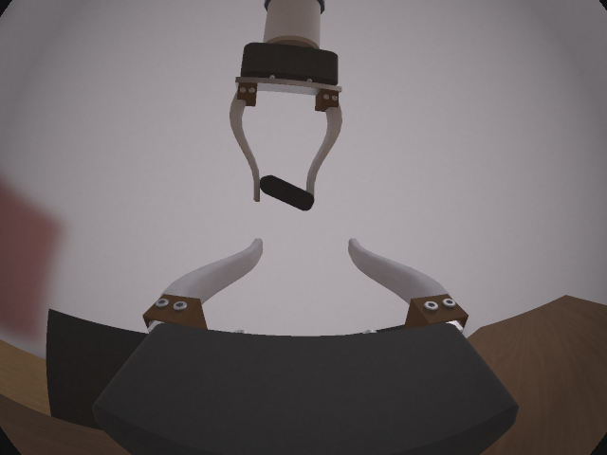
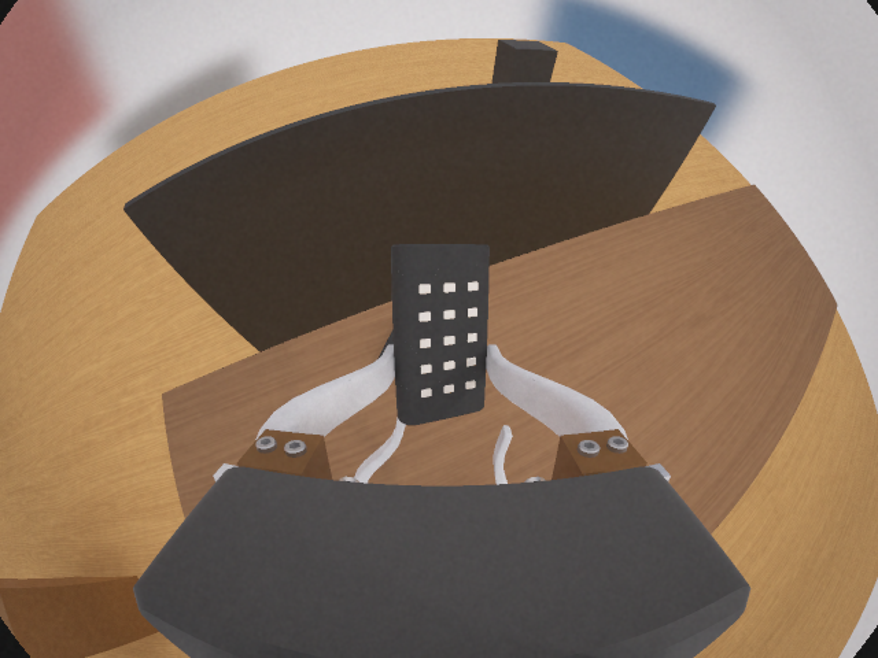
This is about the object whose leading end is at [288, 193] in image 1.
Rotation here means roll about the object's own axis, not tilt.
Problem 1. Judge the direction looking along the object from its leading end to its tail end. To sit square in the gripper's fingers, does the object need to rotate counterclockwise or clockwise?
Counterclockwise
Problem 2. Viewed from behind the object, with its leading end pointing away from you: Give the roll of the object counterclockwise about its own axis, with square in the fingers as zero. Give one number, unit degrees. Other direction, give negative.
24
